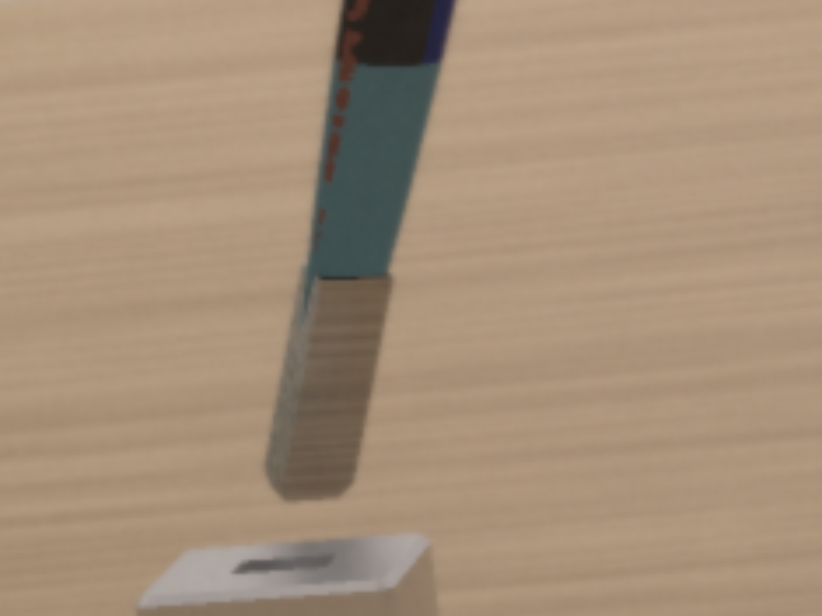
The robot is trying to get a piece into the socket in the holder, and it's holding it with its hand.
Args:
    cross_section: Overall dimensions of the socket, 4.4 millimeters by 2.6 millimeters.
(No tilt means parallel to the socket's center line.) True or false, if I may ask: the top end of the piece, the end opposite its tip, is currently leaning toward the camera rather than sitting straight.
True
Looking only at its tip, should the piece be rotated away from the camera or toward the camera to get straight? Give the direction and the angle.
Toward the camera, 15°
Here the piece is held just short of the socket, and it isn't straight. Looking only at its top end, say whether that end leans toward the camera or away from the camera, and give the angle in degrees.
Toward the camera, 15°
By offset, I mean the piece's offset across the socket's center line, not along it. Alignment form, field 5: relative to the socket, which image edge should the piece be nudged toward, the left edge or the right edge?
Left edge
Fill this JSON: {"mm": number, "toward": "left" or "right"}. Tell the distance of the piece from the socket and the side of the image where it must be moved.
{"mm": 1.4, "toward": "left"}
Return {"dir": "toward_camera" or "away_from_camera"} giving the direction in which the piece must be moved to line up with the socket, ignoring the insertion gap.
{"dir": "toward_camera"}
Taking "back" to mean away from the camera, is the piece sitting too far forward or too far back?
too far back
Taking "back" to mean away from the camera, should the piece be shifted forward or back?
forward
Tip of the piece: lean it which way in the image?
Right
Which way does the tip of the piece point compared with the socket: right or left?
Left
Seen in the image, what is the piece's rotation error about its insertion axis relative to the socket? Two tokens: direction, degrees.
anticlockwise 39
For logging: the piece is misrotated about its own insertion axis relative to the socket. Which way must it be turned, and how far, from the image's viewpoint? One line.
clockwise 39 degrees
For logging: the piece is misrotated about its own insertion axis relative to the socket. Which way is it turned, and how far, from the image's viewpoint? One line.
counterclockwise 39 degrees
